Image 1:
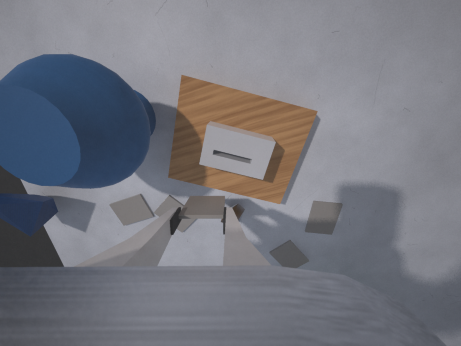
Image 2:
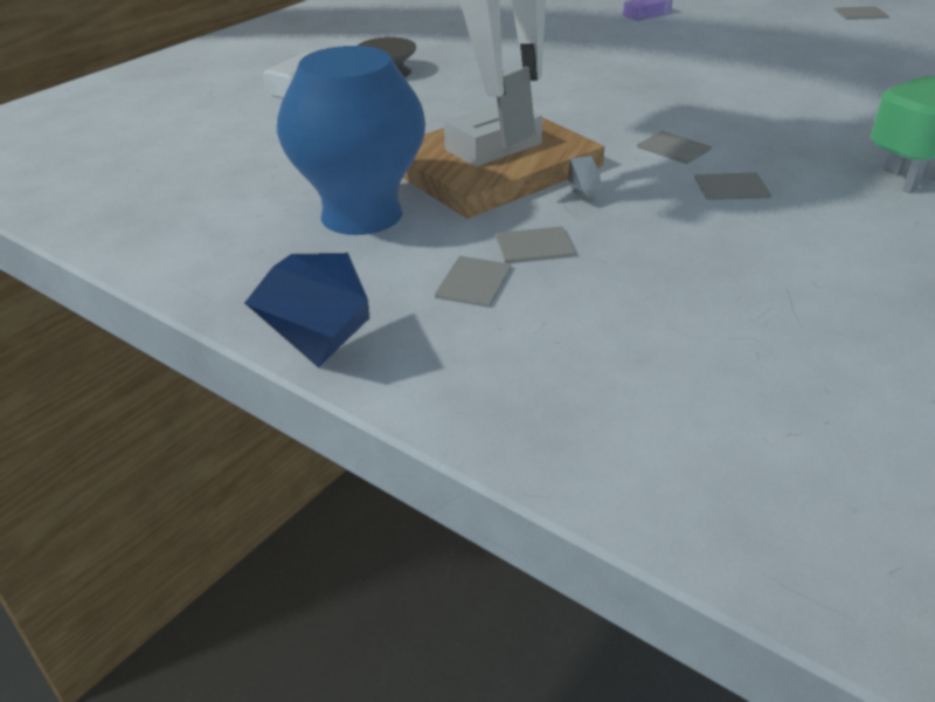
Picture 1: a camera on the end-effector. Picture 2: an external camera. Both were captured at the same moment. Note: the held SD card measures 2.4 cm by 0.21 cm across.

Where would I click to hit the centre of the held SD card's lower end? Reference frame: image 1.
(207, 197)
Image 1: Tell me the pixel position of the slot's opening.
(232, 156)
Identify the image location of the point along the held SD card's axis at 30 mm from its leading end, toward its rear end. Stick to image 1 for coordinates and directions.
(201, 215)
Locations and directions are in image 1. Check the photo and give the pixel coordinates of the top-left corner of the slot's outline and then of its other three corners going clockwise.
(213, 149), (252, 159), (250, 163), (212, 154)
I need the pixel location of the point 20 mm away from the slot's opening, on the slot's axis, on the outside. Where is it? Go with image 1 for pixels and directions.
(231, 168)
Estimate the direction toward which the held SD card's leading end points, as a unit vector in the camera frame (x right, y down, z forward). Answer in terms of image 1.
[0.00, -0.21, 0.98]
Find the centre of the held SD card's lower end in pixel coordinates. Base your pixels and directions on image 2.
(519, 141)
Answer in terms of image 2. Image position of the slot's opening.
(493, 120)
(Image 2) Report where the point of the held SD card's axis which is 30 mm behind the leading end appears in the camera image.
(512, 77)
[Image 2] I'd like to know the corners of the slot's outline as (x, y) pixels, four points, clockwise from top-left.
(471, 126), (510, 113), (515, 115), (476, 128)
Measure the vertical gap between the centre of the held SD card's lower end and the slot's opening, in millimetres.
2.4 mm
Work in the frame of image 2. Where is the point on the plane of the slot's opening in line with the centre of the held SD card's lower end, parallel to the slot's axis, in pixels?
(519, 146)
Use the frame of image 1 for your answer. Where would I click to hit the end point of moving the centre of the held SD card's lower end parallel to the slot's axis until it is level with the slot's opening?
(208, 195)
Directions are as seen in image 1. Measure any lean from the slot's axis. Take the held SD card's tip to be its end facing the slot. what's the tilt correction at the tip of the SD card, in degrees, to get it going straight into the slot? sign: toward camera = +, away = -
+11°
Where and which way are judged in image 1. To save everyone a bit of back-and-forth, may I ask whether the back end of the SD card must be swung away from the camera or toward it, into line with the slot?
Away
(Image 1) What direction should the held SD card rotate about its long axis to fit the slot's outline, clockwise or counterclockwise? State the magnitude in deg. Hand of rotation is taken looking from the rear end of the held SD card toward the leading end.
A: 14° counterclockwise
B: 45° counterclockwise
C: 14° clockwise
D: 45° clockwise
C
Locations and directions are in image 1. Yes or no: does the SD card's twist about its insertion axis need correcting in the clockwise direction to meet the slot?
Yes
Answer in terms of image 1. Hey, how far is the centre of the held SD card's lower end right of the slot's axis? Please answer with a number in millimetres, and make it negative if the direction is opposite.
-9.9
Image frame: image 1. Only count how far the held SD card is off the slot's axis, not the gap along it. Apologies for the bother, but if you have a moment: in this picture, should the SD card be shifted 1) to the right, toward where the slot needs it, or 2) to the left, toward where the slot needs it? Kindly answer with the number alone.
1
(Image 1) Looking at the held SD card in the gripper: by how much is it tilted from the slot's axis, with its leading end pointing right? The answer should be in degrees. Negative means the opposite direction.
0
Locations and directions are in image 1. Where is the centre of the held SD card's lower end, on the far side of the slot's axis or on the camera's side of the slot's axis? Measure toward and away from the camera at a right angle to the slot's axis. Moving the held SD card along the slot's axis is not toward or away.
Far side
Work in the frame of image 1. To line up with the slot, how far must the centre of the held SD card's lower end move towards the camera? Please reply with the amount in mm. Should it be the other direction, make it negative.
31.6
